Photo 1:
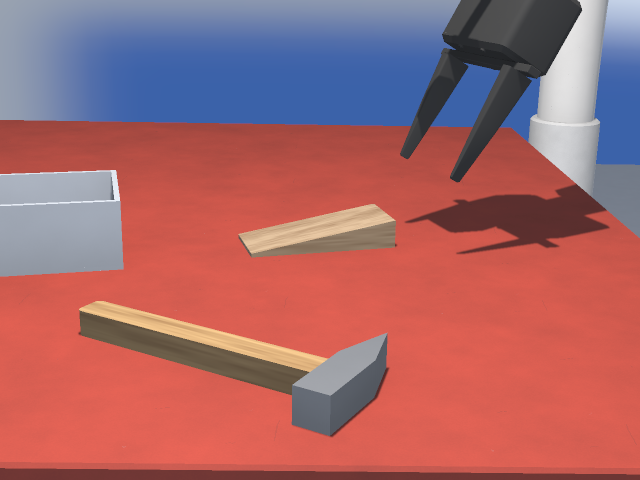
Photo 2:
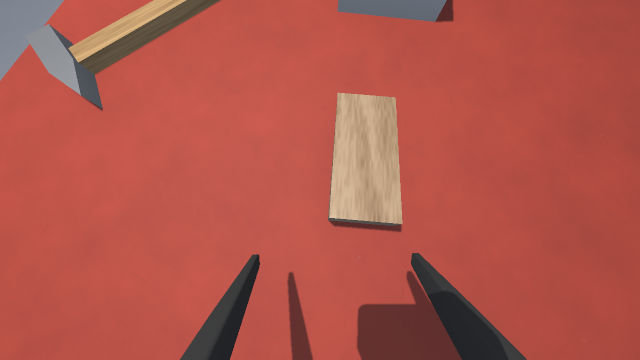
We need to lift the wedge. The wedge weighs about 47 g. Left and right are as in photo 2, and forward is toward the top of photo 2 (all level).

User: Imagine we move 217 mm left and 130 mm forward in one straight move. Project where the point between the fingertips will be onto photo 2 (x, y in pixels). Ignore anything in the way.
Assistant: [4, 52]

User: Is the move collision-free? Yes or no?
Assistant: Yes

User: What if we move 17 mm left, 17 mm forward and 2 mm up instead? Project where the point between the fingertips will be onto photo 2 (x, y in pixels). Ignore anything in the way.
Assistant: [304, 226]

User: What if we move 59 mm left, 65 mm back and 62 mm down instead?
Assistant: [247, 348]

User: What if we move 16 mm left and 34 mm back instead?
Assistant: [306, 329]

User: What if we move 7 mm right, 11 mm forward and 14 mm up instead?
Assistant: [352, 237]

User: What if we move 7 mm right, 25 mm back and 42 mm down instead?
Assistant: [342, 293]

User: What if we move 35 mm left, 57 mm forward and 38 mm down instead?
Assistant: [283, 176]
